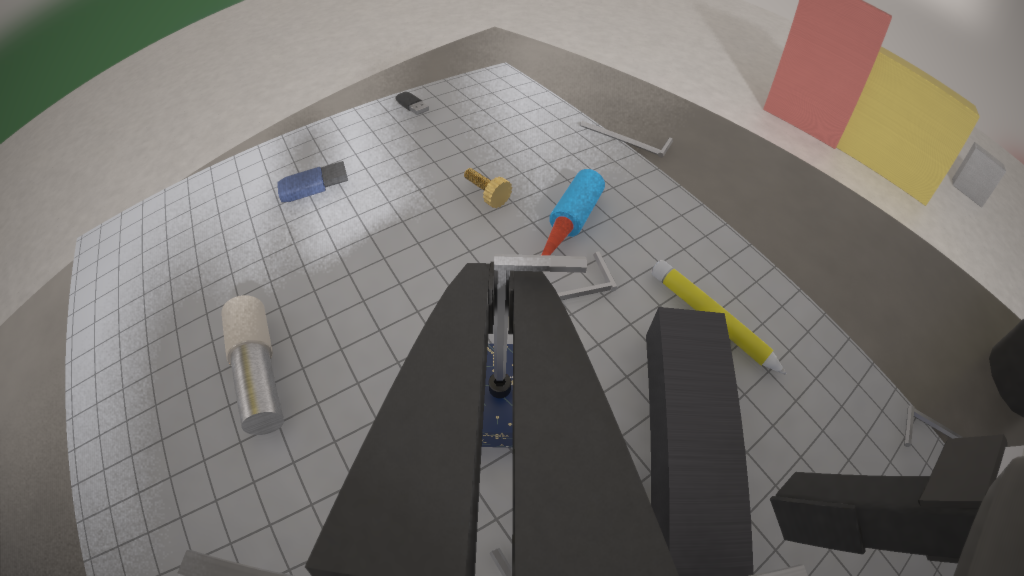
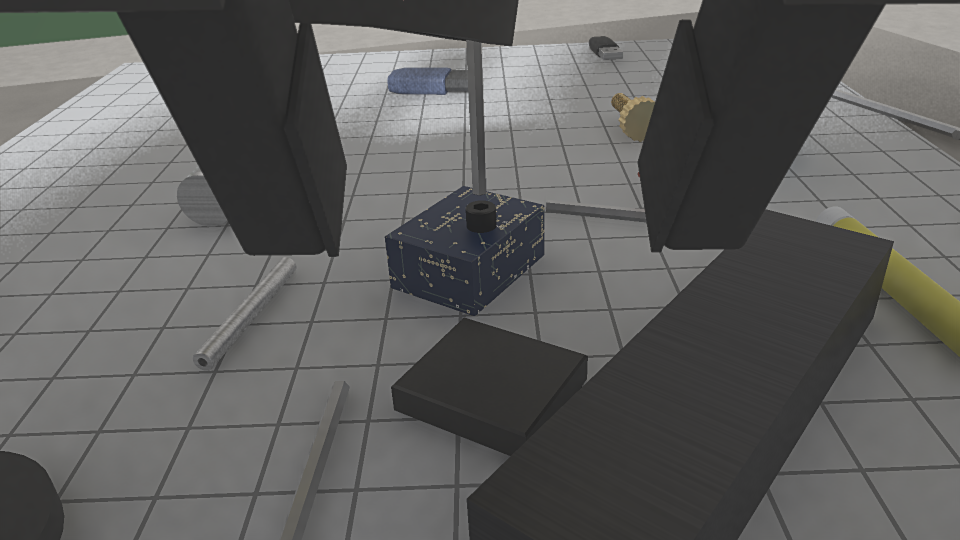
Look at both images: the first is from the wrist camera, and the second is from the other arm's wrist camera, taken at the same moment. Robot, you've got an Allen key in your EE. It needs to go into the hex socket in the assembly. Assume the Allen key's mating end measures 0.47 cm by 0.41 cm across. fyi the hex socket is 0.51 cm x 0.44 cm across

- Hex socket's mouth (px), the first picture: (499, 381)
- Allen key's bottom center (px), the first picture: (499, 376)
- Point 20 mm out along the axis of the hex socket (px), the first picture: (499, 357)
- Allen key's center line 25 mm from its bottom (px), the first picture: (500, 343)
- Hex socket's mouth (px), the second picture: (480, 206)
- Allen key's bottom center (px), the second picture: (479, 192)
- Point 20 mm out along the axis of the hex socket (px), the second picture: (477, 144)
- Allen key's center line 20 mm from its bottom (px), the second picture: (477, 129)
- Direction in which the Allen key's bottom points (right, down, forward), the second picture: [0.03, 0.86, 0.51]
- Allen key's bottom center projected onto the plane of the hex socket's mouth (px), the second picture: (480, 206)
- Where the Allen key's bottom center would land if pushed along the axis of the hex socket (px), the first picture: (499, 381)

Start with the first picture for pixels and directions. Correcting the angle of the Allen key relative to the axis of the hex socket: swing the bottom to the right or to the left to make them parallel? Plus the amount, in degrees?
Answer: 1 deg right

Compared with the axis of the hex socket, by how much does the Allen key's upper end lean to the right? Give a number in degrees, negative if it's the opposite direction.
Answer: 1

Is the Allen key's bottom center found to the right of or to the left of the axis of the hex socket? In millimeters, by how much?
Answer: 0.1 mm left

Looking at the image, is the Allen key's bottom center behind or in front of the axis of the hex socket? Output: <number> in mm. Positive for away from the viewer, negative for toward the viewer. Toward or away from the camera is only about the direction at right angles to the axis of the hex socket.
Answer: -0.1

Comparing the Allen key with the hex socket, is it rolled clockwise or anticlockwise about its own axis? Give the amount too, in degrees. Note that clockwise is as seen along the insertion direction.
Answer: 0 deg

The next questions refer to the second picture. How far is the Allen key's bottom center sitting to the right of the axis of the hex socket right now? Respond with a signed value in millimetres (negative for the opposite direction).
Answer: -0.1
